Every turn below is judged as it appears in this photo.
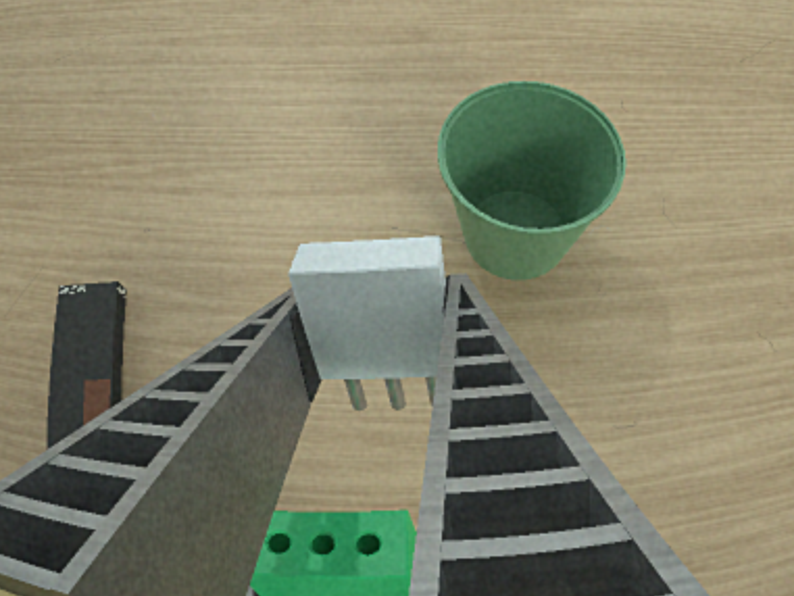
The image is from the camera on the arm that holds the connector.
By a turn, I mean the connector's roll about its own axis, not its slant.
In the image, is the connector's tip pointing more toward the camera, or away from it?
Away

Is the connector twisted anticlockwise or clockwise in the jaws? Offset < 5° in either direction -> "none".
none
